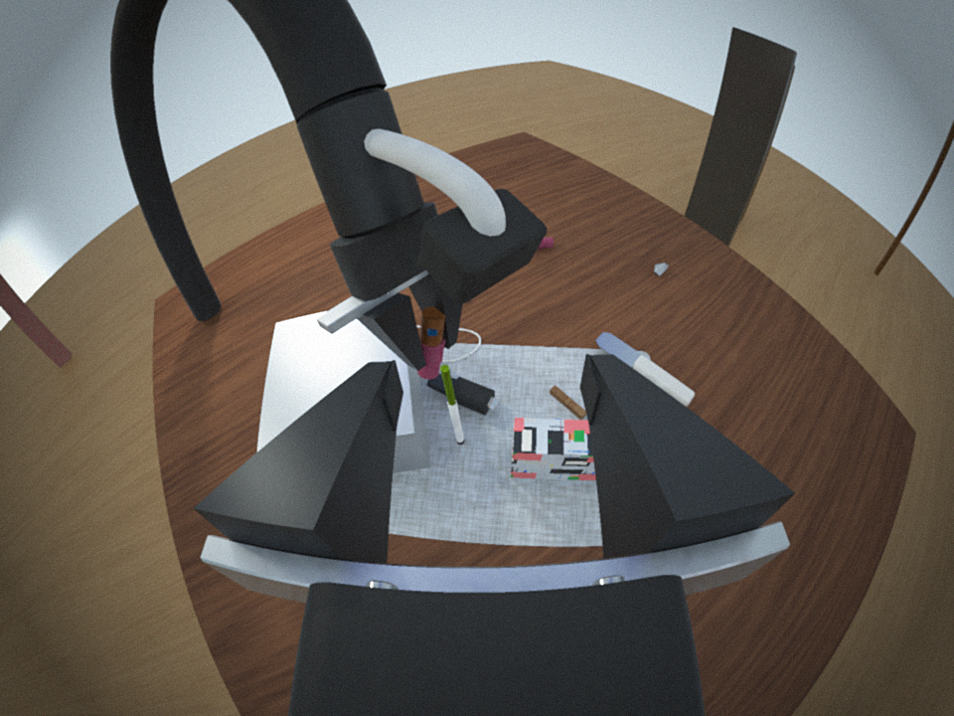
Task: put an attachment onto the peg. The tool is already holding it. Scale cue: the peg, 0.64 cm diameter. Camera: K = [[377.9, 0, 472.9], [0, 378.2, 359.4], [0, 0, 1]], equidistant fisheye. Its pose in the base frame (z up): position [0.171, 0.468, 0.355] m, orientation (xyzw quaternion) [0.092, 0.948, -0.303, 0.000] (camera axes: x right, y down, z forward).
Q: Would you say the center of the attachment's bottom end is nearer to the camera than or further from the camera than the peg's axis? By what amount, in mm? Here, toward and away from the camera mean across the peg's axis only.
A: Nearer, 4.5 mm

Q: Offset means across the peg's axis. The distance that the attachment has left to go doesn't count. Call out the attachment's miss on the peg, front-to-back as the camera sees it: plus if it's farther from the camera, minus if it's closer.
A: -4.5 mm

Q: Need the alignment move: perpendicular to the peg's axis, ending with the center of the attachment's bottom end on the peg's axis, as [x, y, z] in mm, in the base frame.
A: [-11.5, -5.4, 0.0]

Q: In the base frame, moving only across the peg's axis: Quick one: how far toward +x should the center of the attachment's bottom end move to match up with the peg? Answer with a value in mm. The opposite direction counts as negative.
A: -11.5

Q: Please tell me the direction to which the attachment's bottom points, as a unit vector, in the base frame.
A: [0.23, 0.18, -0.95]

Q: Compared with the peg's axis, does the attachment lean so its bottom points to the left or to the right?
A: Left

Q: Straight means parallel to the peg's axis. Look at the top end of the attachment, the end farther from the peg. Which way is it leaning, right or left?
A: Right

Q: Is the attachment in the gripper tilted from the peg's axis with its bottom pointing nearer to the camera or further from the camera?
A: Nearer

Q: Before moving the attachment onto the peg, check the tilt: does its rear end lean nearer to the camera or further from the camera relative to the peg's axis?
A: Further

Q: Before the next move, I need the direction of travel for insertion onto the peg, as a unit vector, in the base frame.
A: [0.00, 0.00, -1.00]
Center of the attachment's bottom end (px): (428, 371)
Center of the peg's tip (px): (444, 367)
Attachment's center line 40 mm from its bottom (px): (432, 325)
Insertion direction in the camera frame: [0.06, 0.58, 0.82]
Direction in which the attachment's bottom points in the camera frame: [-0.14, 0.74, 0.66]
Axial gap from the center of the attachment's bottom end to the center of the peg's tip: 6.4 mm
